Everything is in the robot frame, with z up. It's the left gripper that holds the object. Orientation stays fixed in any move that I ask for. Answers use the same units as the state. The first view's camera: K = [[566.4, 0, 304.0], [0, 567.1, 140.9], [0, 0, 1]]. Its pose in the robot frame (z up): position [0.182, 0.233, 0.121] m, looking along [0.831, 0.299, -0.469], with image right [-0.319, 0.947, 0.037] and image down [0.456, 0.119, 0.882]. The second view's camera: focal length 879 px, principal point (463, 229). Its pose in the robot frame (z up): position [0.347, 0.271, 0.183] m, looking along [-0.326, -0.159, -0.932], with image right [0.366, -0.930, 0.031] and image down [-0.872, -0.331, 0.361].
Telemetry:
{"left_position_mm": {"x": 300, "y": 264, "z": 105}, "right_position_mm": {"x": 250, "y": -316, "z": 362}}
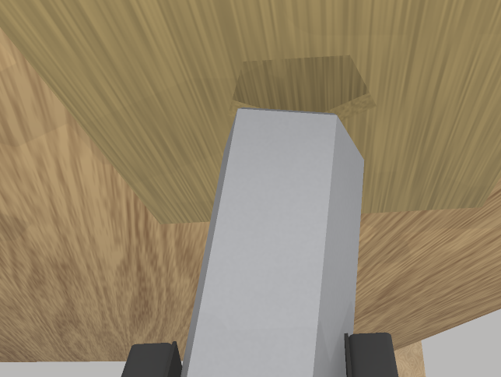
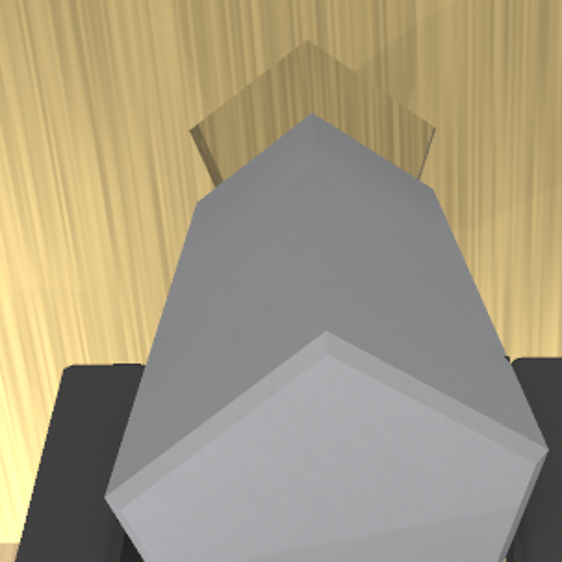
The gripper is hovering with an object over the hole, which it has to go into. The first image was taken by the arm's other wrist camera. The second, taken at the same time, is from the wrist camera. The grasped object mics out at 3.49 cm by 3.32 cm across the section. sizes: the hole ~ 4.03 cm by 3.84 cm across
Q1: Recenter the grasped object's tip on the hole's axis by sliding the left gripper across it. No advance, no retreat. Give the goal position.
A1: {"x": 304, "y": 268, "z": 105}
